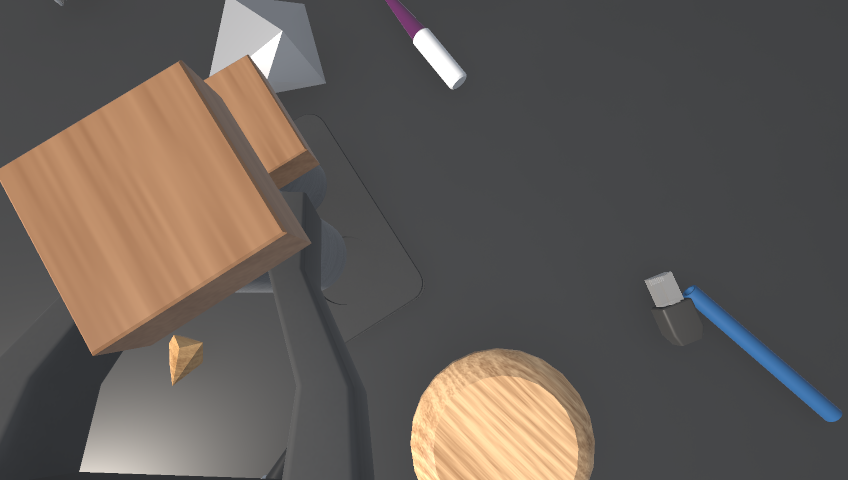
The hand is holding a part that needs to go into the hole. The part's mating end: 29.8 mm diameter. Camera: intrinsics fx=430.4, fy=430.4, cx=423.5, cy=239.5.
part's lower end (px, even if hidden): (311, 256)
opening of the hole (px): (345, 270)
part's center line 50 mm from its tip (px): (263, 241)
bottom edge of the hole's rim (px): (344, 304)
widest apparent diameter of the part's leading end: 64 px
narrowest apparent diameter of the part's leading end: 61 px
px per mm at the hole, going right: 2.3
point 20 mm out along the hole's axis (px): (334, 267)
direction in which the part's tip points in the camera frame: [0.02, 0.13, 0.99]
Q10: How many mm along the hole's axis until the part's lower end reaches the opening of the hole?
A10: Can't tell exactly when looking along the axis: roughly 3 to 24 mm. A side view would help.
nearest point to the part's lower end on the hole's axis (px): (337, 268)
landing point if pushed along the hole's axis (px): (320, 259)
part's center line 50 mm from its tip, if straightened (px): (263, 241)
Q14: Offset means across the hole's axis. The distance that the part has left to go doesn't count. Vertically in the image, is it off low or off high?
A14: High
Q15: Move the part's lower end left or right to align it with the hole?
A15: right
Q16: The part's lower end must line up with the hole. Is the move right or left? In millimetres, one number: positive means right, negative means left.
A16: 10.9
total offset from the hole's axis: 12.0 mm
